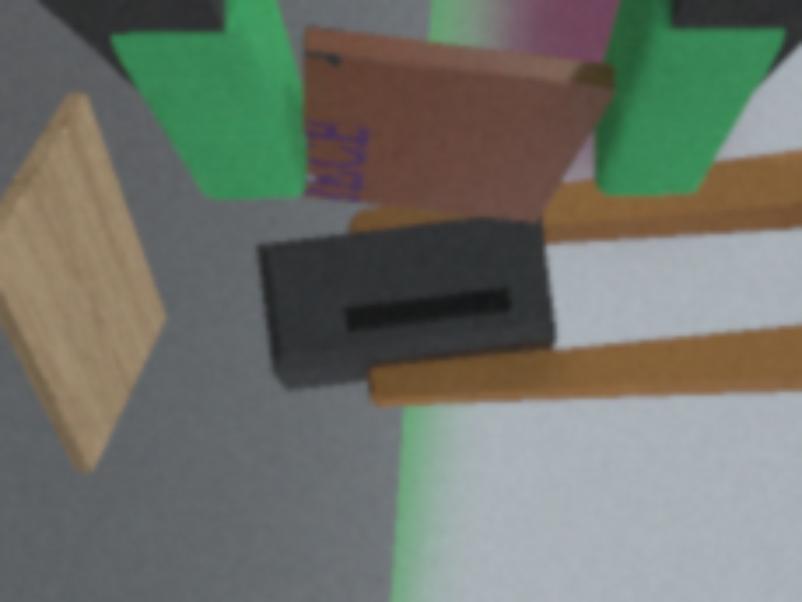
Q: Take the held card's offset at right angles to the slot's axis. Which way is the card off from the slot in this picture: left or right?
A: right
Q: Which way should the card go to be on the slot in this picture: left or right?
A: left
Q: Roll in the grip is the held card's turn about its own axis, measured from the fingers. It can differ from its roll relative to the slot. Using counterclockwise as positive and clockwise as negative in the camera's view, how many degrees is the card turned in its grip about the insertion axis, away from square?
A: -4°
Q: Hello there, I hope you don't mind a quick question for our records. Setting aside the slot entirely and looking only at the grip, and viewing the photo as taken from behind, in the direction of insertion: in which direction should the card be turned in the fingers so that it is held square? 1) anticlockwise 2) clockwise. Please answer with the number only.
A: 1
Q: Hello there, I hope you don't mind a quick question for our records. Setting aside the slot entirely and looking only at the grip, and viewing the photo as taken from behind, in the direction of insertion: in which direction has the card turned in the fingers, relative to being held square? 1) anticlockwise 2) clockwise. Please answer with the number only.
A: 2
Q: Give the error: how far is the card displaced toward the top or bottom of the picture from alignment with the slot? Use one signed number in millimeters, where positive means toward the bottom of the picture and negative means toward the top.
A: +4.1 mm
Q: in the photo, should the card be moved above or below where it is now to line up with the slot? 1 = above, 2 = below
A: 1
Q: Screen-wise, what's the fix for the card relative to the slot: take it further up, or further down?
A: Take it further up on the screen.
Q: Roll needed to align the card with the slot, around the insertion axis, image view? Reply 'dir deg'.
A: ccw 11
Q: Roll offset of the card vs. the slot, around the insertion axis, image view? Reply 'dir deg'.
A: cw 11
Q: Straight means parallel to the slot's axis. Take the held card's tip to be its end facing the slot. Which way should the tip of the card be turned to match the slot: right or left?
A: Right
